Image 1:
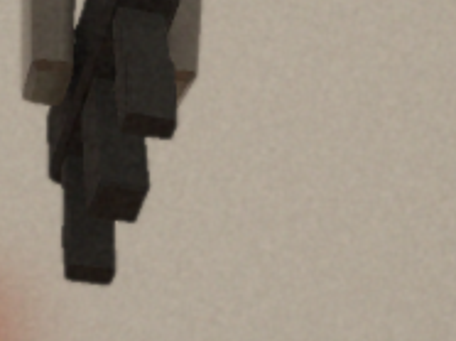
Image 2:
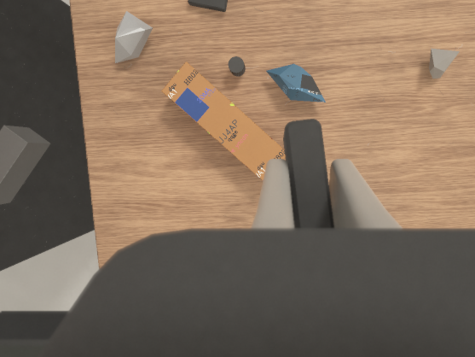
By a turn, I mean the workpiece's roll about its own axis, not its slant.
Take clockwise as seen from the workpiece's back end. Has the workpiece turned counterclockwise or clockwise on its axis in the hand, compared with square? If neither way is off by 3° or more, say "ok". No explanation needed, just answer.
counterclockwise
